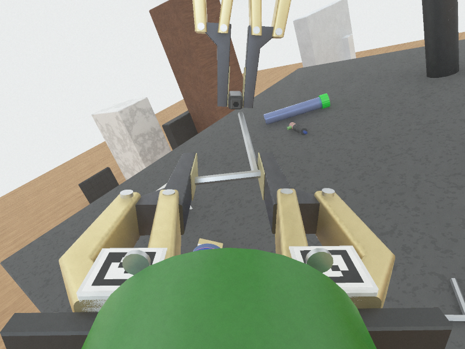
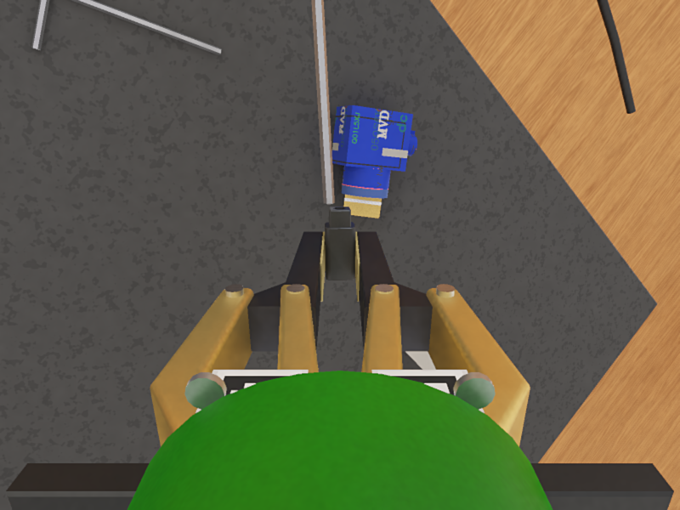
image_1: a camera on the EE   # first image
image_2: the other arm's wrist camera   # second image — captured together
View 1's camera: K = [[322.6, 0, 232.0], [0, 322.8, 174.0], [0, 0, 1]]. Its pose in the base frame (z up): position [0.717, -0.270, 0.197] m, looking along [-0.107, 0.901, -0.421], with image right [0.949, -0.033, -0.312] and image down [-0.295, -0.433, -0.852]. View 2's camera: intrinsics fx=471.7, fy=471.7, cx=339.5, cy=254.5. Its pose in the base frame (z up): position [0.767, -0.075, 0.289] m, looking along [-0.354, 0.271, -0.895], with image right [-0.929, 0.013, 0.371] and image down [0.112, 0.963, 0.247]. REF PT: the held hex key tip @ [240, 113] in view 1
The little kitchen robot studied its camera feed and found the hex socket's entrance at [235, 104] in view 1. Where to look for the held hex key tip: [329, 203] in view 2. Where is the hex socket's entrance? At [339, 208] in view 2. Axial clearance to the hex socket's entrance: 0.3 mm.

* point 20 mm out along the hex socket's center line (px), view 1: [237, 111]
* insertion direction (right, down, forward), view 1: [-0.03, -0.42, 0.91]
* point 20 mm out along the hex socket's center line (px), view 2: [339, 147]
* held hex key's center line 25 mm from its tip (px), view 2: [324, 129]
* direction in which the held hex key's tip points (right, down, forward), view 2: [0.05, 0.98, 0.20]
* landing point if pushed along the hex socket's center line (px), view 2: [329, 204]
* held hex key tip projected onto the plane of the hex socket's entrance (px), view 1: [240, 113]

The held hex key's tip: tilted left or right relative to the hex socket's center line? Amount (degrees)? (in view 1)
2 deg left

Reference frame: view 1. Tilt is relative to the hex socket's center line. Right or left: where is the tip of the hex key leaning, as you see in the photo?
left

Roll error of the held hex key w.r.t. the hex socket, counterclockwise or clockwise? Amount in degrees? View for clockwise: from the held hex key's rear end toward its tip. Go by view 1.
Hard to tell from this view: somewhere between 6 deg clockwise and 36 deg counterclockwise. I'd look again from closer, or from another side.

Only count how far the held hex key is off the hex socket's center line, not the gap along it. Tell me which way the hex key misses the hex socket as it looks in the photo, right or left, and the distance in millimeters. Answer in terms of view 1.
Right, 3.3 millimeters

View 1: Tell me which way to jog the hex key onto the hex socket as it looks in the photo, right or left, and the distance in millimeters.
Left, 3.3 millimeters

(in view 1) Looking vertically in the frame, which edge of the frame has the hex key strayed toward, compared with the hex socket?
The bottom edge

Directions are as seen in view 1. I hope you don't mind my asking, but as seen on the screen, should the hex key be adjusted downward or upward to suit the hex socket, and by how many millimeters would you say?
Upward, 6.6 mm

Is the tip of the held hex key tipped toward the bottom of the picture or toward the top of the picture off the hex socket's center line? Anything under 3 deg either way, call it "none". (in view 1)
up

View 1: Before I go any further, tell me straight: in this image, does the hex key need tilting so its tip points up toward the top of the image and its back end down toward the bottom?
No

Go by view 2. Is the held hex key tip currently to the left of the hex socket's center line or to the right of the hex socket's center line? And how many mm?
3.6 mm left
